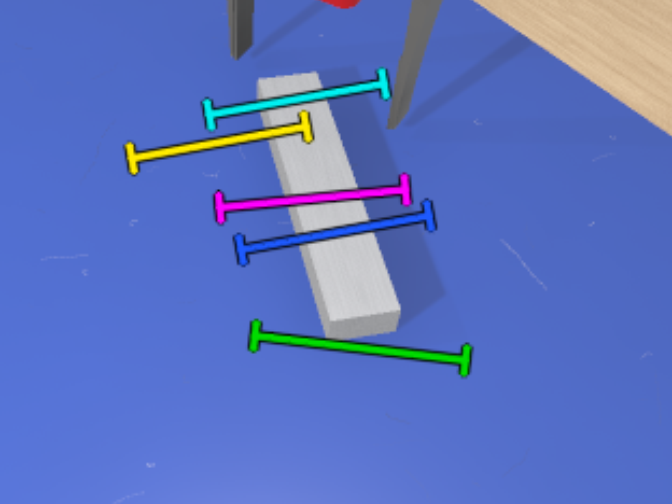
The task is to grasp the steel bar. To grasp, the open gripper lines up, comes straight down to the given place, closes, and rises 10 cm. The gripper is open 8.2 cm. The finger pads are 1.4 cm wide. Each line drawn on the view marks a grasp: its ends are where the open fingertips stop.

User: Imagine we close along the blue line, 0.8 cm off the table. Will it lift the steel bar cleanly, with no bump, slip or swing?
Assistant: Yes.
